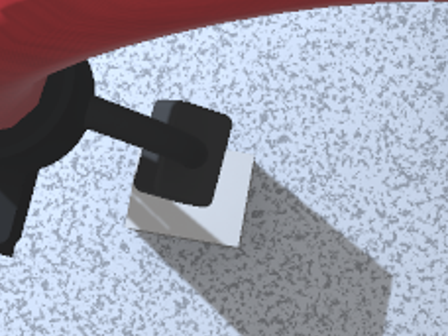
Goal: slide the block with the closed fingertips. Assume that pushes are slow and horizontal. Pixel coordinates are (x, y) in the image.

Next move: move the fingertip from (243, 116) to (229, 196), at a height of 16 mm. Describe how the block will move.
It slides, and turns clockwise by about 35° (seen from above).
